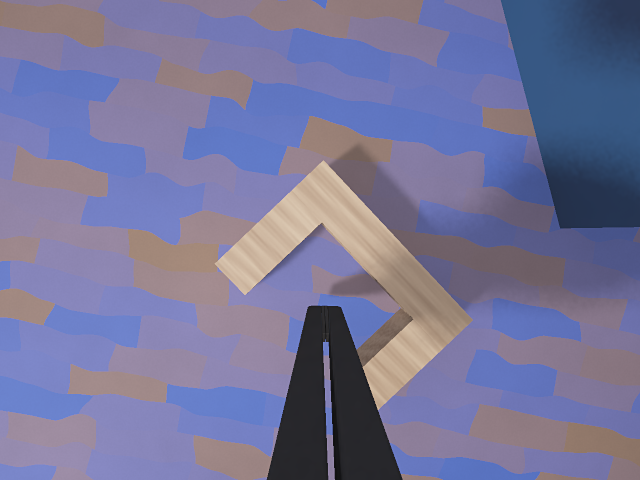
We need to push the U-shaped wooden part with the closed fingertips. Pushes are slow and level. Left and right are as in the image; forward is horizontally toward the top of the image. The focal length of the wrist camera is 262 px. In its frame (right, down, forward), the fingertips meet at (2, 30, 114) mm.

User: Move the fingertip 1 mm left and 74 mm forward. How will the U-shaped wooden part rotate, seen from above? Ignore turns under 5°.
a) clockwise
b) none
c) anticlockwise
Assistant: a
